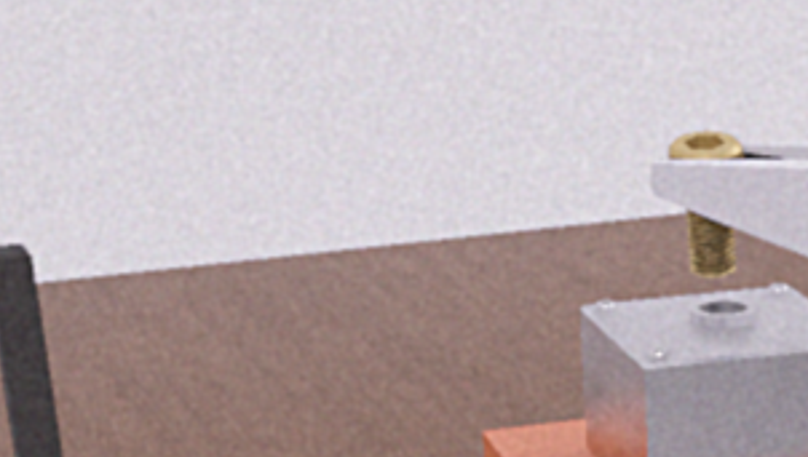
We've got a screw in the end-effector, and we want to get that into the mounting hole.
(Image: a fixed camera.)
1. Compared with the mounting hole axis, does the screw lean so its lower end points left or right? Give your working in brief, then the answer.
Lower end at [713, 268]
30 mm back along its center line: [705, 158]
If it were straight, that would be at [710, 151]
The difference has a component of 5.4 px left
At about 4.04 px/mm, that's 5.4 / 4.04 = 1.3 mm
Its rear end leans asin(1.3 / 30) = 2° that way, so its lower end points right
Answer: Right

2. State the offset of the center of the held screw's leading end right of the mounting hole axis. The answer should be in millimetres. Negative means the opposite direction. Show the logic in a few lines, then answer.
Lower end at [713, 268], mounting hole at [723, 307]
Gap along the axis ≈ 11.1 mm
Pushed straight in, it lands at [714, 310]
Its miss has a component of 9.1 px left
Scale that way ≈ 3.89 px/mm
Offset = 9.1 / 3.89 = 2.3 mm
Answer: -2.3

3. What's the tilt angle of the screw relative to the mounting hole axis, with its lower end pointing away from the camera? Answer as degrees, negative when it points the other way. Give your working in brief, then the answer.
If it were straight, the screw would be seen about 75° from end-on
It's seen about 65° from end-on
Its rear end leans 75 - 65 = 10° closer to the camera, so its lower end points farther from the camera
Answer: 10

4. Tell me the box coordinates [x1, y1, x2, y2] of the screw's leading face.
[690, 259, 735, 278]

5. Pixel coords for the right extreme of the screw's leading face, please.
[735, 267]

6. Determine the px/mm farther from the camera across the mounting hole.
1.0

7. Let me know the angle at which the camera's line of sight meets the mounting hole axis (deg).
74°

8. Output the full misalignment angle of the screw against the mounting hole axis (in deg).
11°
